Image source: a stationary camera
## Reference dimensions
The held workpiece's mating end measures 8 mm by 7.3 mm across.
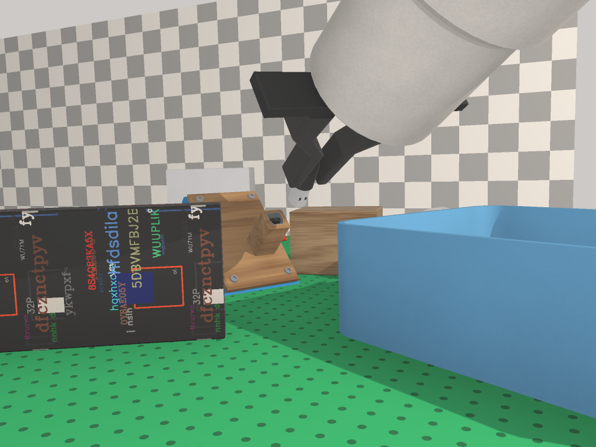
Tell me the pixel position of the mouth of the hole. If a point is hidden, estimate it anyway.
[275, 218]

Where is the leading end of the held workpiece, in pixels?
[297, 203]

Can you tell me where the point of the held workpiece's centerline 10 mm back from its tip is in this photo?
[301, 188]

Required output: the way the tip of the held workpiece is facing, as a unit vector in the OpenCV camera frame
[-0.23, 0.77, 0.59]

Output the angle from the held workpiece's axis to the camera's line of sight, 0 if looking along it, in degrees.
56 degrees

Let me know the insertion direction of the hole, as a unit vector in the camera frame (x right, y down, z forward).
[-0.38, 0.65, 0.66]

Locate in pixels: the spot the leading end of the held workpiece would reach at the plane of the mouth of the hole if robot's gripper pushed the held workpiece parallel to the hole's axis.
[288, 217]

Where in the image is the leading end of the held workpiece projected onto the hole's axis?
[283, 203]

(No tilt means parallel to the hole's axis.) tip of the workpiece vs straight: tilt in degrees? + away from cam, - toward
-5°

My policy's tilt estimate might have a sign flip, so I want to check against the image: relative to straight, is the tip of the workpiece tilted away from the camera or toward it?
The tip is tilted toward the camera.

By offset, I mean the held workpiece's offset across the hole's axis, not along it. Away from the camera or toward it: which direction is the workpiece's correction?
Toward the camera.

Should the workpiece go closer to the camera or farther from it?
Closer

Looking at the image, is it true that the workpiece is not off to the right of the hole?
No

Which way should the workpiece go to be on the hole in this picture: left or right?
left

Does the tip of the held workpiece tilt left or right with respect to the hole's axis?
Right

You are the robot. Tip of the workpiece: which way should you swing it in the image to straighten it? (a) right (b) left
b
